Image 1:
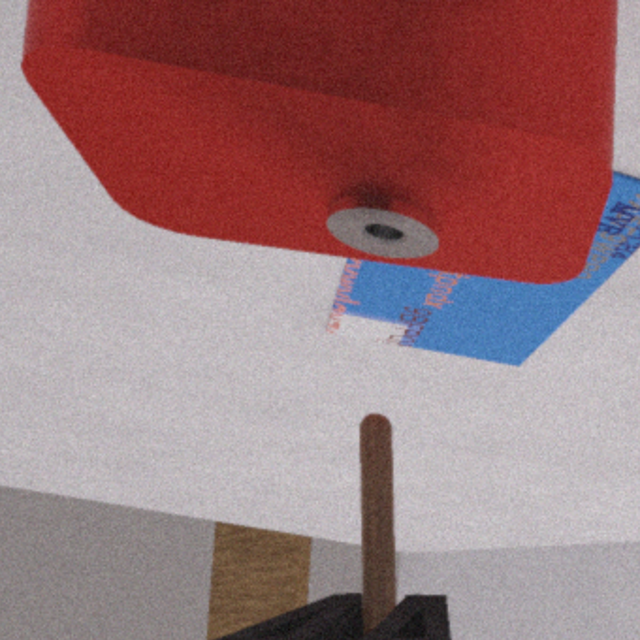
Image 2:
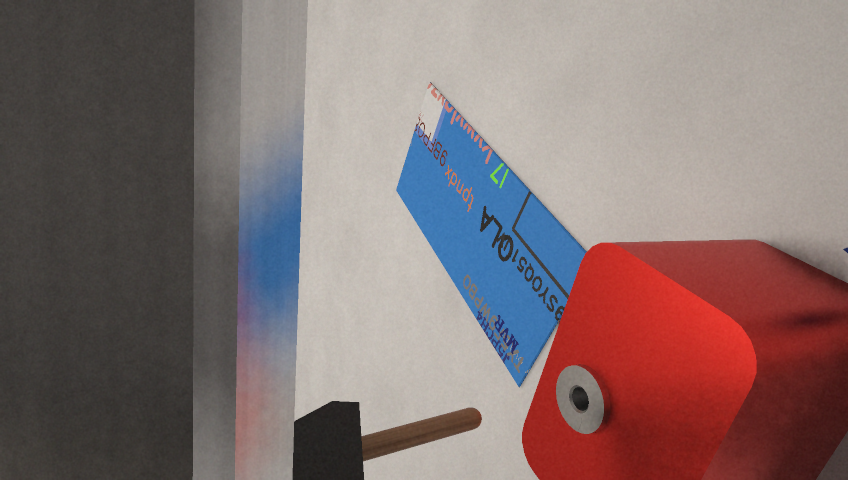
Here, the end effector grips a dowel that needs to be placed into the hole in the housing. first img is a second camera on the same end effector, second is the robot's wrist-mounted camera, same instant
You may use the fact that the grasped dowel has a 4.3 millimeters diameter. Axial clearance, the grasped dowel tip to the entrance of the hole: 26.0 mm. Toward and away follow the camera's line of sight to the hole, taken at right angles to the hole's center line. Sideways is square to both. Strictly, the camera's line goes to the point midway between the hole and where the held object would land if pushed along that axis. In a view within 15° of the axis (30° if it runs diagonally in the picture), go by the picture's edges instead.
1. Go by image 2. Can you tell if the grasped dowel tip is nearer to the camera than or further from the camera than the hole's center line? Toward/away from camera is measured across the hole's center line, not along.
further
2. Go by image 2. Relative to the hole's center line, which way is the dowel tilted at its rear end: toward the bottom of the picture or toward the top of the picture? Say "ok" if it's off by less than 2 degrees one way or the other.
down
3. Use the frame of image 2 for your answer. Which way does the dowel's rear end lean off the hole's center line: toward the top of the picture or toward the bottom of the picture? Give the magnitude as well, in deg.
down, 4 degrees
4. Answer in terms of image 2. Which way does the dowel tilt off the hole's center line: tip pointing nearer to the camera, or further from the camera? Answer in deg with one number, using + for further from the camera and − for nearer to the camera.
-2
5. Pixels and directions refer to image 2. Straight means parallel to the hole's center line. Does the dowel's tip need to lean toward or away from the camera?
It needs to lean away from the camera.
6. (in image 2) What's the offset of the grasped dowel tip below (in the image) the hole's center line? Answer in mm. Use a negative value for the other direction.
-1
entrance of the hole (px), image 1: (384, 234)
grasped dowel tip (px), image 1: (375, 413)
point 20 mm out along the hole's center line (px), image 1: (375, 370)
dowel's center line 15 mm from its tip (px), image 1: (377, 518)
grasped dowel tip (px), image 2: (479, 416)
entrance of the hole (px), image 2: (578, 399)
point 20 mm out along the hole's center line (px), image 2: (506, 413)
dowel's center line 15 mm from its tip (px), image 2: (414, 434)
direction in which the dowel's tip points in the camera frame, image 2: [0.88, -0.09, 0.46]
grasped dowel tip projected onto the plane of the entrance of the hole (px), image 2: (575, 397)
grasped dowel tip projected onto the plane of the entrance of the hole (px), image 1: (386, 237)
